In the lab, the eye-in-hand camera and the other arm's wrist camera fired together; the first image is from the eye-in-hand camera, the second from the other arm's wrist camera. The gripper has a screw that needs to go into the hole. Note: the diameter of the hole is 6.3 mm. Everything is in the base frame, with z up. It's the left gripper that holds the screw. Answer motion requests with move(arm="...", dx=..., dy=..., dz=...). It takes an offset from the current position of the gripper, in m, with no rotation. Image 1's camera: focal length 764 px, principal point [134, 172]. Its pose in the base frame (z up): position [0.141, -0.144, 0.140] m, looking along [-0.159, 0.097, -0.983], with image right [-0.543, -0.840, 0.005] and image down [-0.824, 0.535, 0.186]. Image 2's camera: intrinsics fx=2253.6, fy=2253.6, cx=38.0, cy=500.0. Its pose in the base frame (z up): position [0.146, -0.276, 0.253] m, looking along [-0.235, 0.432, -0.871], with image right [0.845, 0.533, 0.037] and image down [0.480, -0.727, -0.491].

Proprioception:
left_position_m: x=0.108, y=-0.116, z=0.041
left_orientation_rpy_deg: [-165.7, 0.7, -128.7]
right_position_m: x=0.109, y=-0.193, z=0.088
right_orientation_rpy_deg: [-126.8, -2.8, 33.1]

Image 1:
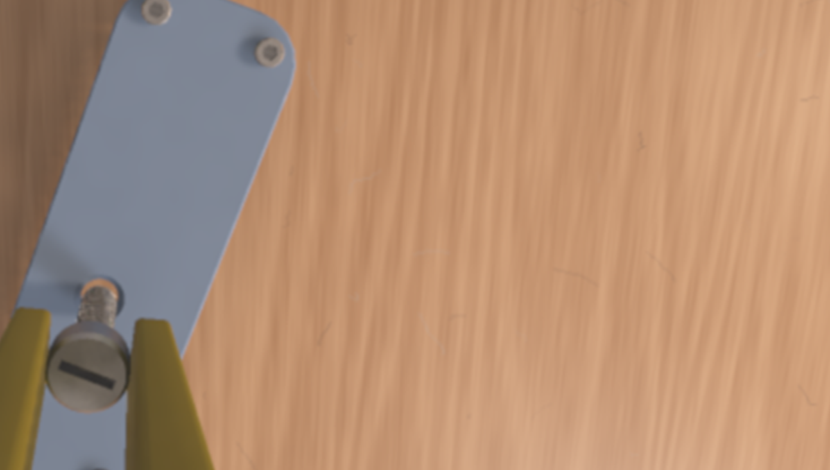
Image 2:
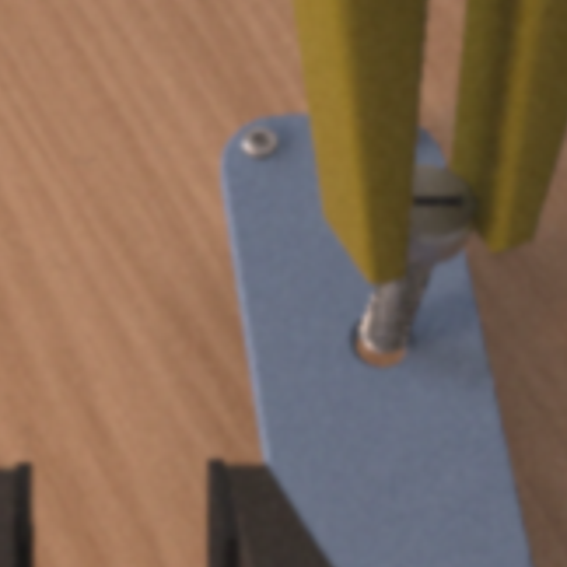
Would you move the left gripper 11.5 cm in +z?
move(arm="left", dx=0.000, dy=0.000, dz=0.115)
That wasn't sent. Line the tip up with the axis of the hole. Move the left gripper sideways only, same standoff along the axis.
move(arm="left", dx=0.000, dy=0.000, dz=0.000)
